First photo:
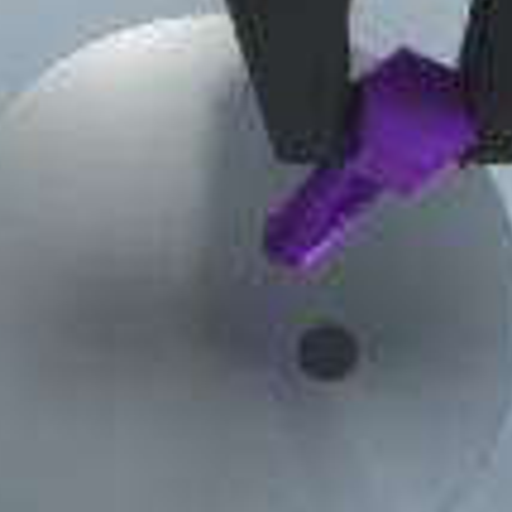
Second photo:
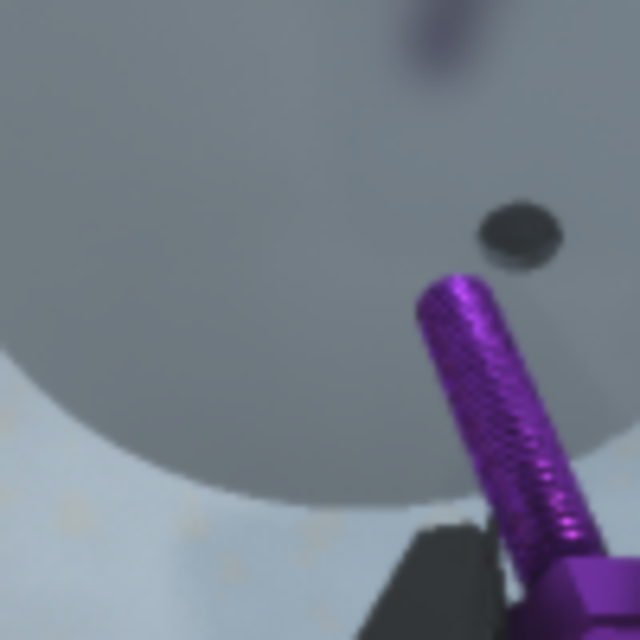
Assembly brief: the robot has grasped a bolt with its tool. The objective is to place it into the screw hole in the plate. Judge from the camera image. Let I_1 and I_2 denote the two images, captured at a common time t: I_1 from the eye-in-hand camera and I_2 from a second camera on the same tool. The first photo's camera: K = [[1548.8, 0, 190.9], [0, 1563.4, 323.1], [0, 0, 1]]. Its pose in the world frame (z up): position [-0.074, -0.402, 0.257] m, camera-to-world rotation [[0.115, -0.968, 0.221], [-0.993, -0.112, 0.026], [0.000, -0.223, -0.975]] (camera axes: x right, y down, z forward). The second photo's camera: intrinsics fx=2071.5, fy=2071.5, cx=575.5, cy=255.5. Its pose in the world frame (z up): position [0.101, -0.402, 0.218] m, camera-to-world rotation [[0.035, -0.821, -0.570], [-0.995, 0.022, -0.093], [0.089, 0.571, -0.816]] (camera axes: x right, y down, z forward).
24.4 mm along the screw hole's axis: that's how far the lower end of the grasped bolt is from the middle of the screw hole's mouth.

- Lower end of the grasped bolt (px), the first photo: [289, 240]
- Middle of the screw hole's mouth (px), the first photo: [327, 351]
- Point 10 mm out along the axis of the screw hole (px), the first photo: [333, 336]
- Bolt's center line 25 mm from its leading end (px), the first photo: [343, 184]
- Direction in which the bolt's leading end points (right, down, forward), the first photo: [-0.20, 0.21, 0.96]
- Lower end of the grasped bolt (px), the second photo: [454, 305]
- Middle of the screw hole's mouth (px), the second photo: [519, 237]
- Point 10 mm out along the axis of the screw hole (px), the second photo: [526, 291]
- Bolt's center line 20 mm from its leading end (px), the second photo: [507, 433]
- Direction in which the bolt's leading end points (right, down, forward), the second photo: [-0.28, -0.54, 0.79]
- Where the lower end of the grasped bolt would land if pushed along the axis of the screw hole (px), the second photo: [444, 168]
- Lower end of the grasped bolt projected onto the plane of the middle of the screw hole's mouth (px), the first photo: [279, 285]
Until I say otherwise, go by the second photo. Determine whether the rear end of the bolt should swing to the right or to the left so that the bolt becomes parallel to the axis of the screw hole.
Left
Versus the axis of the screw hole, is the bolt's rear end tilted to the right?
Yes
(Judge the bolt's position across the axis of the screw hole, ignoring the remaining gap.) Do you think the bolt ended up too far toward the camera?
Yes
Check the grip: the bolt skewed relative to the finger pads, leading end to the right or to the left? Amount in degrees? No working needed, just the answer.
11° left
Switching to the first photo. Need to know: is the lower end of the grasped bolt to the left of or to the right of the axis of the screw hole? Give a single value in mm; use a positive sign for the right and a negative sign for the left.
-7.0
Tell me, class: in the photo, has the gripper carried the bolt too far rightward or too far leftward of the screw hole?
It has carried it too far leftward.
